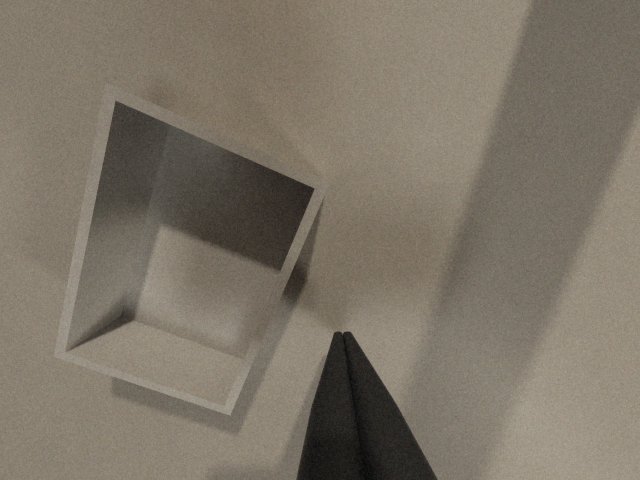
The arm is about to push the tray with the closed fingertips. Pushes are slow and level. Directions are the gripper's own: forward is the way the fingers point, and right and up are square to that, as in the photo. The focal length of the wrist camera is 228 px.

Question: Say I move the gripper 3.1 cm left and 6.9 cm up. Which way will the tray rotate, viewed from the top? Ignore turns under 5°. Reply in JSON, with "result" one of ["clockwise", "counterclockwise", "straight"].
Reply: {"result": "counterclockwise"}

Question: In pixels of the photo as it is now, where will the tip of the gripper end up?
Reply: [271, 203]
